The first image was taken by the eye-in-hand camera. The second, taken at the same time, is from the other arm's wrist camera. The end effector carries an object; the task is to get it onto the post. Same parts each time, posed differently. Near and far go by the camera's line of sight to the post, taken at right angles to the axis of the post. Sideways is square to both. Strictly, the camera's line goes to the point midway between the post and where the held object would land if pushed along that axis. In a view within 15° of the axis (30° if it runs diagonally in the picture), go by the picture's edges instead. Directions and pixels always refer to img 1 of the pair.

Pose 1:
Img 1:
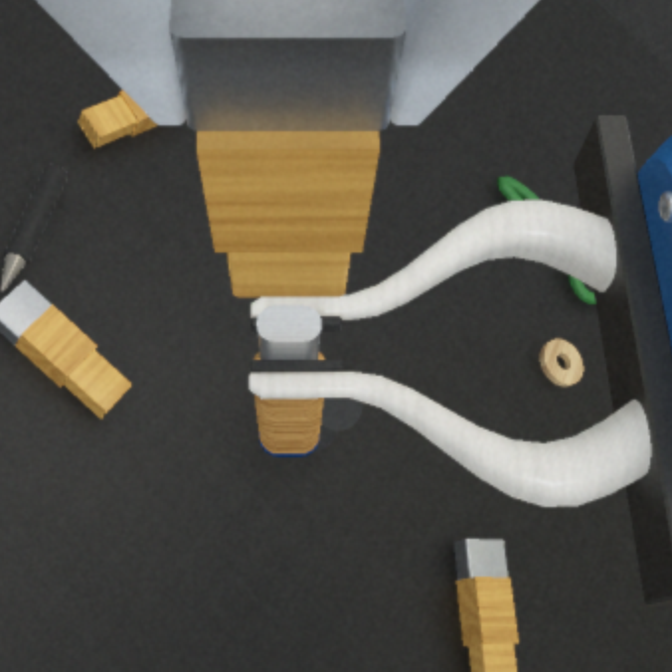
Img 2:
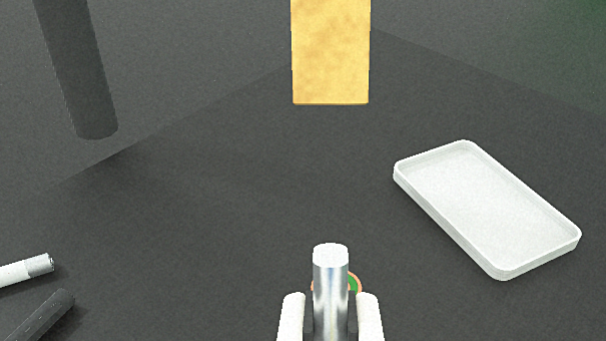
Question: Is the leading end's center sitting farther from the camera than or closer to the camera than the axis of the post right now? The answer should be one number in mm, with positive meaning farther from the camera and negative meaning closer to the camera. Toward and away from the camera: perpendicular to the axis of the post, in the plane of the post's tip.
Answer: 0.0

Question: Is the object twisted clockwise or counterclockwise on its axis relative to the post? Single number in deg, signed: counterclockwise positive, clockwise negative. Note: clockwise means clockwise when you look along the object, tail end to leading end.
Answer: 0

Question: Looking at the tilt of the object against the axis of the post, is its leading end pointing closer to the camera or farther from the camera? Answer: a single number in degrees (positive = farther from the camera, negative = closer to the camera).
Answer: 0

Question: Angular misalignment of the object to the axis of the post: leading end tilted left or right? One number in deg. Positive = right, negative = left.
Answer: 0

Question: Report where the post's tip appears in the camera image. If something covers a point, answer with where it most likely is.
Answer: [289, 323]

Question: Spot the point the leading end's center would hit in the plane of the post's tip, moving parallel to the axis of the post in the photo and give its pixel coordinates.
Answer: [289, 323]

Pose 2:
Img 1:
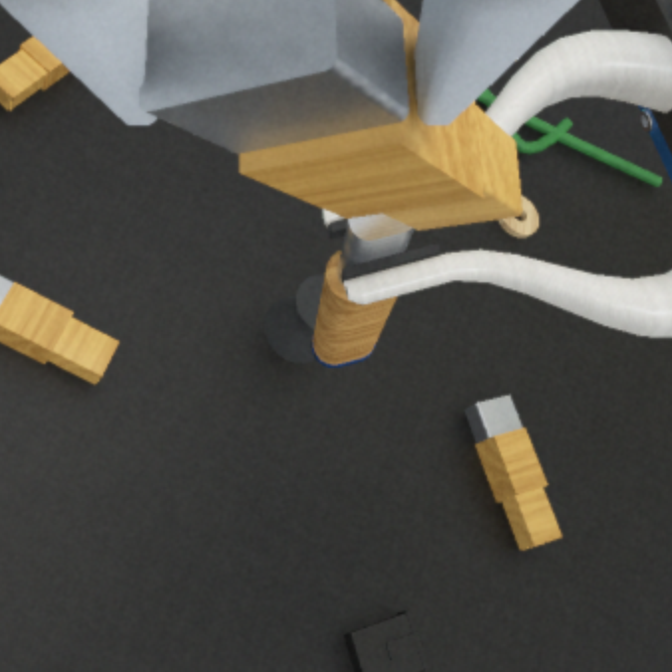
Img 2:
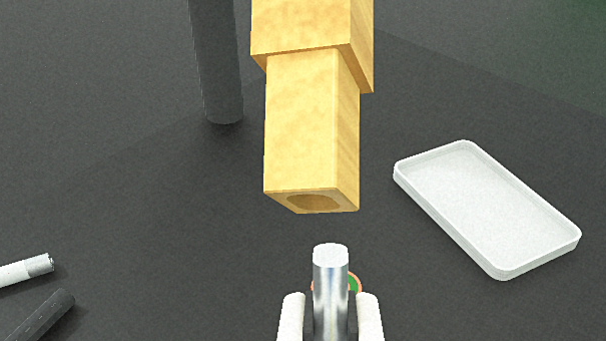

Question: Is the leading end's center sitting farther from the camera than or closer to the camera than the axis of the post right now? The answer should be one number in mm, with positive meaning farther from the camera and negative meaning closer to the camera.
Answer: 4.1

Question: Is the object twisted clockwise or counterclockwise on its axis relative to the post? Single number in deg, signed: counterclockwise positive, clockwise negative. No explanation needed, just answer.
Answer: -15

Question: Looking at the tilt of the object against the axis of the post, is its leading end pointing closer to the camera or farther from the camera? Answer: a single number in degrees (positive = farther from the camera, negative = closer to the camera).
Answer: 20

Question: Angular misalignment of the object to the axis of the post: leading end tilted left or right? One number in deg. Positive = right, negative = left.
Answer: 24

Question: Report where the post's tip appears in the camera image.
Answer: [383, 217]

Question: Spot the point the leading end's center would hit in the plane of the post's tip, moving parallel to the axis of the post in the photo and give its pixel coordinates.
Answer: [448, 217]

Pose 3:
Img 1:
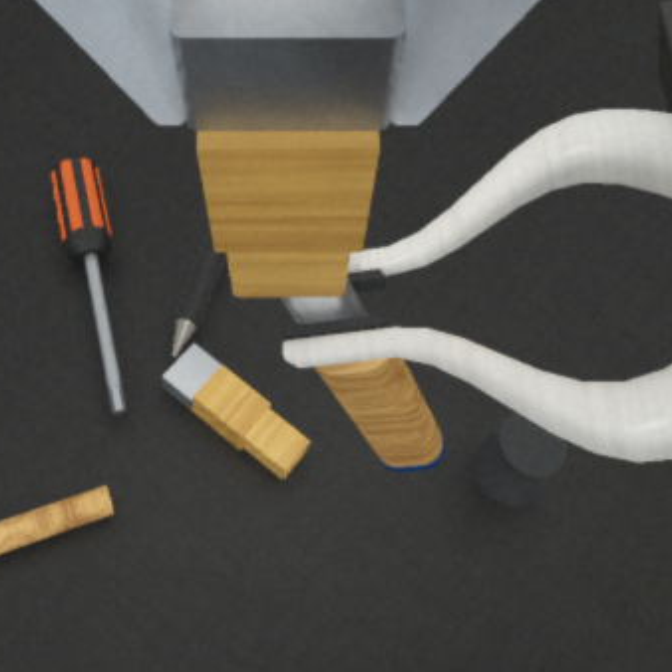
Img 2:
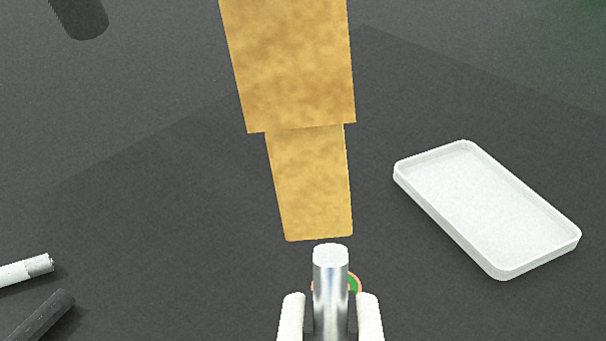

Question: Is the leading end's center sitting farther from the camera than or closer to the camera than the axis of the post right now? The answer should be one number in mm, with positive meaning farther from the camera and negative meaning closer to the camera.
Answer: -1.7

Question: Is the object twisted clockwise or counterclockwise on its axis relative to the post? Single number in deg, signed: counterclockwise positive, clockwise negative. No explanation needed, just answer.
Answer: 0

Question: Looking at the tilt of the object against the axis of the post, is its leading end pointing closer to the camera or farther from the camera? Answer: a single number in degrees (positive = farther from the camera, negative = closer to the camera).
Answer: 14

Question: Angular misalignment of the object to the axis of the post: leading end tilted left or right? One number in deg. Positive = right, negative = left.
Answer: -12

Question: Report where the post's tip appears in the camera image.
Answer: [305, 273]

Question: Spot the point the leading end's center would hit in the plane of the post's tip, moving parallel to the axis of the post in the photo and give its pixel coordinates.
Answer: [304, 285]

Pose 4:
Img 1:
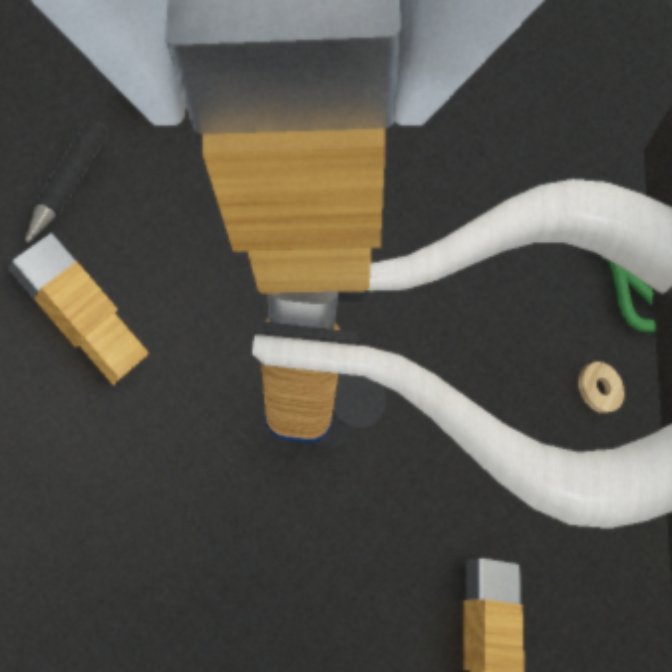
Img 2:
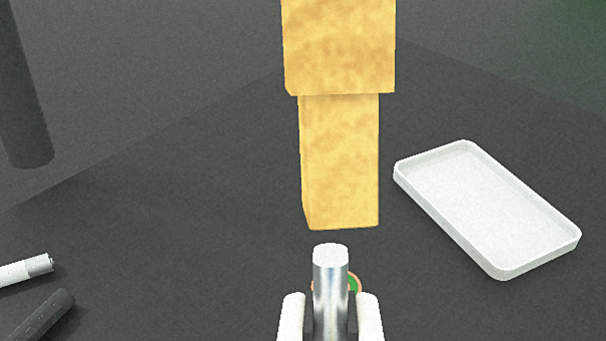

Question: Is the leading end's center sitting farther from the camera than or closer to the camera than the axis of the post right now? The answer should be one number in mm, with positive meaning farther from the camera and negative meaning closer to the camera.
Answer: 1.2

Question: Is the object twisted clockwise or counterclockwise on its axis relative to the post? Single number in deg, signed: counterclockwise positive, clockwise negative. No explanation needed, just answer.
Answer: 7

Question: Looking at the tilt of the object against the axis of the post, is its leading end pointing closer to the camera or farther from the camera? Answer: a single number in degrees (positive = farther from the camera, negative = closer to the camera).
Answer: 1

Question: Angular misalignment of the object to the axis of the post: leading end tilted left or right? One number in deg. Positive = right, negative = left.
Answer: 4

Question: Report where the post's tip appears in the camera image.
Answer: [302, 282]

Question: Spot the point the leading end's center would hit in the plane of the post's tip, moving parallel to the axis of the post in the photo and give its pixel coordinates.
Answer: [312, 275]

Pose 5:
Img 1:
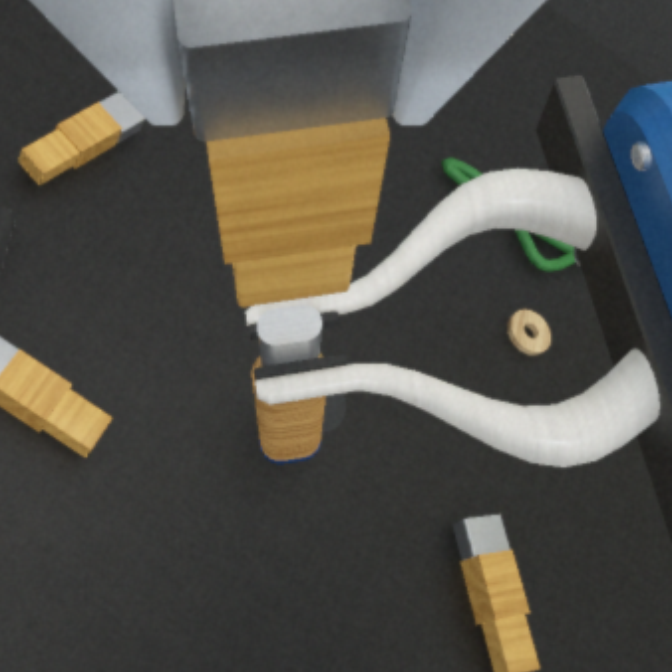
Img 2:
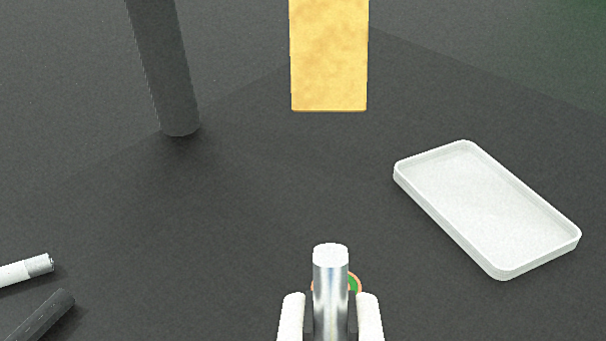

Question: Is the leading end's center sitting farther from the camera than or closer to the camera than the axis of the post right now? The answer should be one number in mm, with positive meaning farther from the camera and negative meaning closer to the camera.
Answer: -0.3

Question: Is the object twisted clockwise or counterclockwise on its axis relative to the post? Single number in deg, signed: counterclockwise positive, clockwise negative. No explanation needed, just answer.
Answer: 0

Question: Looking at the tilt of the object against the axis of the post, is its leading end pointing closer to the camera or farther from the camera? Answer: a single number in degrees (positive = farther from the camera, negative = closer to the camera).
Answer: 0

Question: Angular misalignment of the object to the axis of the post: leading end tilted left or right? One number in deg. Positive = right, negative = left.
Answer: 0

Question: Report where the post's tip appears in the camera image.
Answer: [289, 324]

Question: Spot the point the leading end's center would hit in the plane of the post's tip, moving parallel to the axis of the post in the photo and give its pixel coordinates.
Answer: [289, 326]

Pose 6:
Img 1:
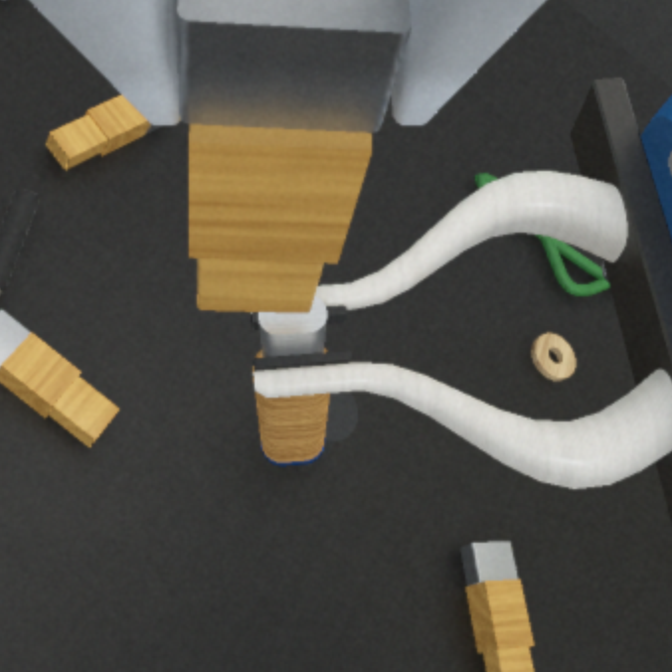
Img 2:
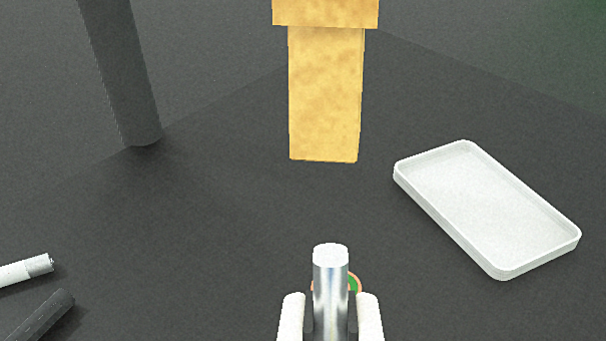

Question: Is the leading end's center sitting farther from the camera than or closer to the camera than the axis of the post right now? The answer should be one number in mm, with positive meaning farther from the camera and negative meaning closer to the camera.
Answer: -0.9

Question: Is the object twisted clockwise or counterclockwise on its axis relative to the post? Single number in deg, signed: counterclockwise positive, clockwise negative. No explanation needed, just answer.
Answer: -4

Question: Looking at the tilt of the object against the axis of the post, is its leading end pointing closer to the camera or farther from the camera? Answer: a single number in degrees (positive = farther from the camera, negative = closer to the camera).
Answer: -2

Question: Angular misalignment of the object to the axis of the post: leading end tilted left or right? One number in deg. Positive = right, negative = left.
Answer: -5

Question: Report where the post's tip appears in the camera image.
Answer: [292, 314]

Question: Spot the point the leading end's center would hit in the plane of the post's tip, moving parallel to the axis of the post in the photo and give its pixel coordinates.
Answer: [258, 321]
